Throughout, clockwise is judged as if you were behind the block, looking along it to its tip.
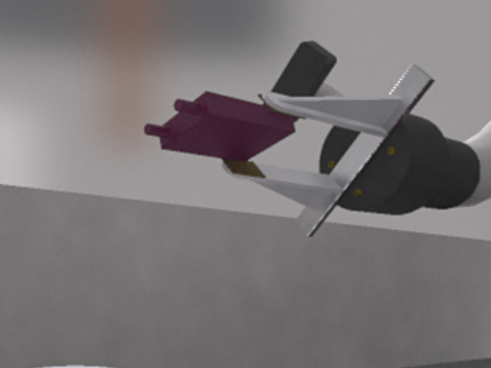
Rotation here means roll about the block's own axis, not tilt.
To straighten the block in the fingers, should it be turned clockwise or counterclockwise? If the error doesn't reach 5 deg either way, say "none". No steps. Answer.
Clockwise
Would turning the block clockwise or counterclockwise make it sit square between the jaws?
Clockwise
